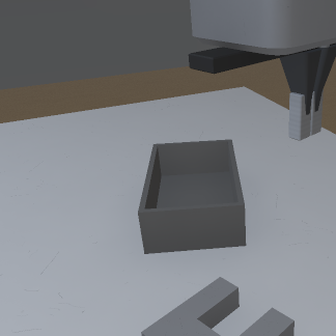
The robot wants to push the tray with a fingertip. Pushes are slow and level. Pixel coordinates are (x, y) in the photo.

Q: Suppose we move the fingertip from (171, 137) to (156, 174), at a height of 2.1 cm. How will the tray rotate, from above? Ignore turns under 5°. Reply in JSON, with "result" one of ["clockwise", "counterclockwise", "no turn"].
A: {"result": "counterclockwise"}
